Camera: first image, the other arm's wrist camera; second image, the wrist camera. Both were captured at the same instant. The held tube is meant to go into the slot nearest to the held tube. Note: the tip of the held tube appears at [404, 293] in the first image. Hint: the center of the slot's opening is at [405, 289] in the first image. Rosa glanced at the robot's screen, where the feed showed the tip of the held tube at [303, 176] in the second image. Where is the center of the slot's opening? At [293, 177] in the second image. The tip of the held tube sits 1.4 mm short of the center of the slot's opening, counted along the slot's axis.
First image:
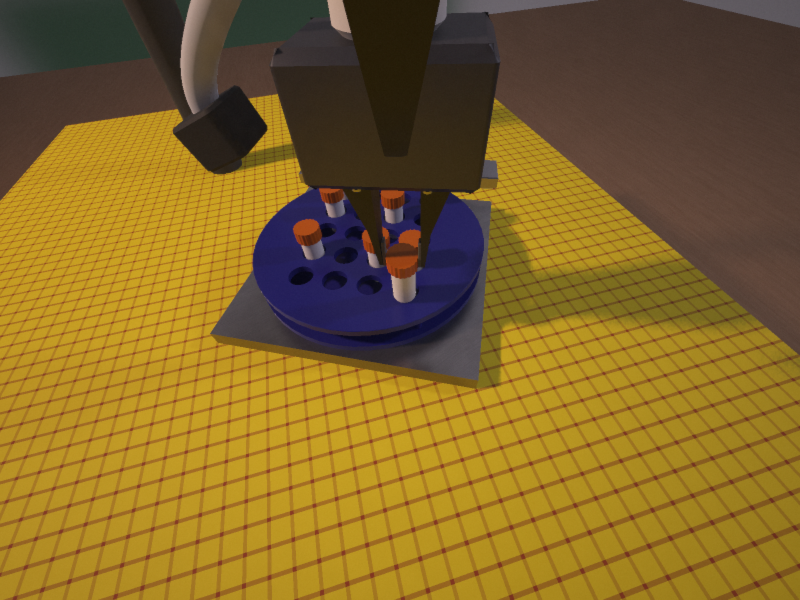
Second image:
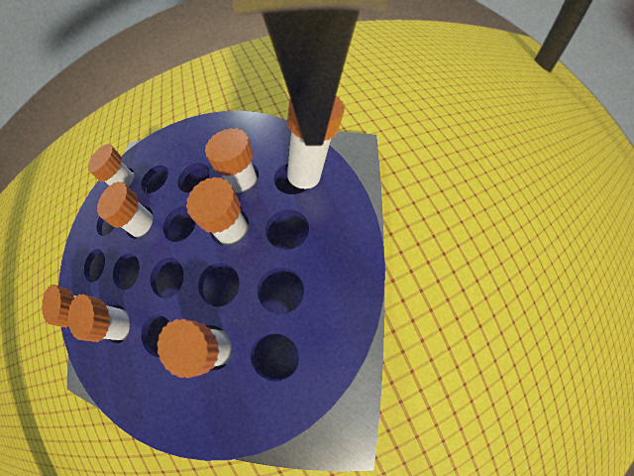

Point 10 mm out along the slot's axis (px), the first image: [405, 281]
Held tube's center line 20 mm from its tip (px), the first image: [403, 279]
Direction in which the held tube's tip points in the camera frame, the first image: [0.05, 0.50, 0.87]
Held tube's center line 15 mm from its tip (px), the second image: [306, 157]
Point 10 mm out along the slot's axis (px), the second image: [291, 166]
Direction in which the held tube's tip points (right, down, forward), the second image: [-0.15, 0.39, 0.91]
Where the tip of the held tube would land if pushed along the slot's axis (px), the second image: [303, 177]
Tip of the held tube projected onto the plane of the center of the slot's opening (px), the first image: [404, 294]
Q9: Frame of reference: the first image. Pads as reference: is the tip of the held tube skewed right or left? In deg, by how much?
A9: 1° left
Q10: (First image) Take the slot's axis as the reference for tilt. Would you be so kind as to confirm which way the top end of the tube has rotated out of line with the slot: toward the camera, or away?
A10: Toward
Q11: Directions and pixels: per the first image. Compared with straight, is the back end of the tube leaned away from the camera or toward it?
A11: Toward the camera
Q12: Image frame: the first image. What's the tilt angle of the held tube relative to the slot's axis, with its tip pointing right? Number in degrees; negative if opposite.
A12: 0
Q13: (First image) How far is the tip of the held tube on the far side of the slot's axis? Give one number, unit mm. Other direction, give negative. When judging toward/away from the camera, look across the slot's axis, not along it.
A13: -5
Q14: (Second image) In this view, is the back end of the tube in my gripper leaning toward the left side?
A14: No
